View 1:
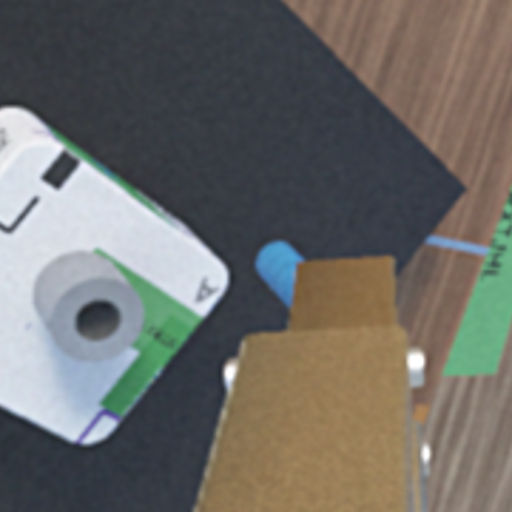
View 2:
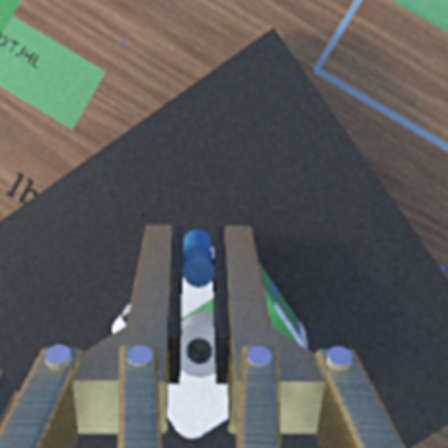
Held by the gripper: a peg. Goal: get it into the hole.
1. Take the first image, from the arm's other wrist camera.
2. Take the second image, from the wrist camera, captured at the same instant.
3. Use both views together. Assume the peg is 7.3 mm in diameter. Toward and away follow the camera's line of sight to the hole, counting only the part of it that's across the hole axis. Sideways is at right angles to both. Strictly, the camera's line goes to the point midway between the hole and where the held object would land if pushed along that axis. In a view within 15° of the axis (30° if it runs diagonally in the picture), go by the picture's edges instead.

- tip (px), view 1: x=275, y=260
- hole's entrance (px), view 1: x=98, y=320
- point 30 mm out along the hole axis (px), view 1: x=155, y=402
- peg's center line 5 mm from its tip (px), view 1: x=287, y=273
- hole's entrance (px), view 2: x=199, y=351
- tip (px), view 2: x=197, y=242
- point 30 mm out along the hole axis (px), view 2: x=185, y=392
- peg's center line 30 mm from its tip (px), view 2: x=198, y=266
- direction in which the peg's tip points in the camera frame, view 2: [-0.03, -0.07, 1.00]
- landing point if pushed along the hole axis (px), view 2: x=198, y=240
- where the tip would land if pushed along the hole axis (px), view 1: x=269, y=255

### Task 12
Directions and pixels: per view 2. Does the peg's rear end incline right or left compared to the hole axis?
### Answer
right

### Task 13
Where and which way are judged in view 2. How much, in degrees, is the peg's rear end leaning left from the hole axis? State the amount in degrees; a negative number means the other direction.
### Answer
-7
